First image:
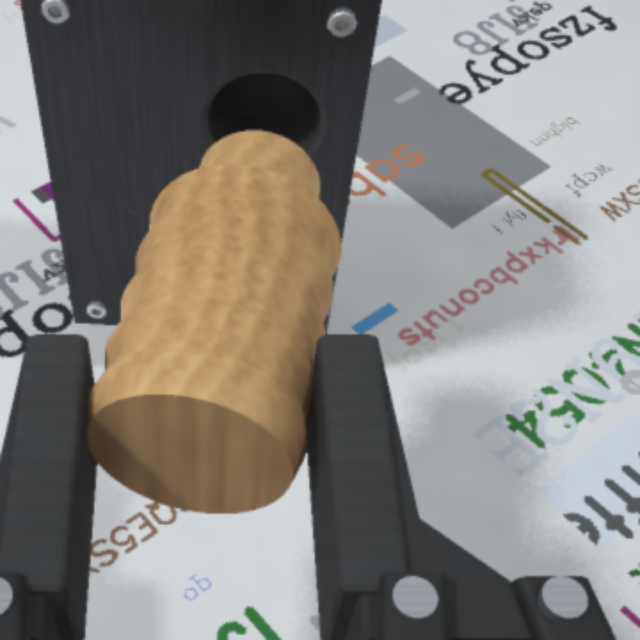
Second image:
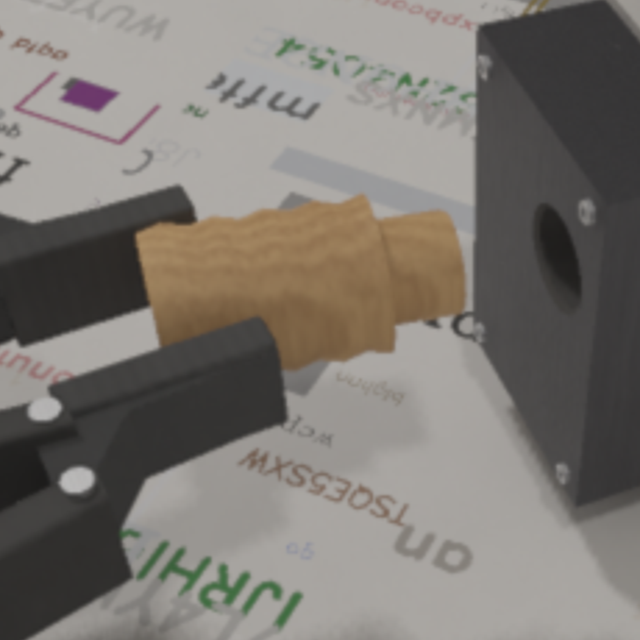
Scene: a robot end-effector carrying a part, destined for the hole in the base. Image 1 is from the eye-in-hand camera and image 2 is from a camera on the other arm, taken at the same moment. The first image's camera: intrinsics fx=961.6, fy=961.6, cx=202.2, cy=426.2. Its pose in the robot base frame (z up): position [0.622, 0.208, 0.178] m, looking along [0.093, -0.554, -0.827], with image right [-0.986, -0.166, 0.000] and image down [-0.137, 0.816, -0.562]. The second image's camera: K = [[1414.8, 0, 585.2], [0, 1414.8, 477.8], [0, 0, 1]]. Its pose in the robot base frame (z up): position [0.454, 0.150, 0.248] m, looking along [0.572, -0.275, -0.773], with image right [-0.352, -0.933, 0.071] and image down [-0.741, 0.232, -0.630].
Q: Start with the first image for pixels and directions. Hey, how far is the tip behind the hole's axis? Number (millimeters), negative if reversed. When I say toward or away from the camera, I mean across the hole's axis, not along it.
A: -6.3
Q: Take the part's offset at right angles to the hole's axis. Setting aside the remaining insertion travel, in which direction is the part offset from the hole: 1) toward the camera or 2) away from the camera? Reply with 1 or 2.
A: 1
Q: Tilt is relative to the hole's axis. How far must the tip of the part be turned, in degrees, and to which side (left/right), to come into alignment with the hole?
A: 7 degrees, left
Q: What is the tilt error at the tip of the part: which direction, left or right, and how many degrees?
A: Right, 7°
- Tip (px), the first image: [260, 178]
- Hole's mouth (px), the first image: [263, 125]
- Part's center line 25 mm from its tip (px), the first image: [229, 299]
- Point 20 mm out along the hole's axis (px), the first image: [258, 207]
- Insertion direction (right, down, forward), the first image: [0.08, -0.82, 0.56]
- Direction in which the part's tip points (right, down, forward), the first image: [0.20, -0.81, 0.56]
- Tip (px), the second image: [453, 261]
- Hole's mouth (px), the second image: [556, 259]
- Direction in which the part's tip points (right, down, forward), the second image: [0.94, -0.20, 0.26]
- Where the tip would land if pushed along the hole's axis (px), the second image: [558, 233]
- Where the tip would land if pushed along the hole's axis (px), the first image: [265, 93]
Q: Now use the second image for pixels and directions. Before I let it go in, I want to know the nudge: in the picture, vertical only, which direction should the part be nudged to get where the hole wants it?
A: Down
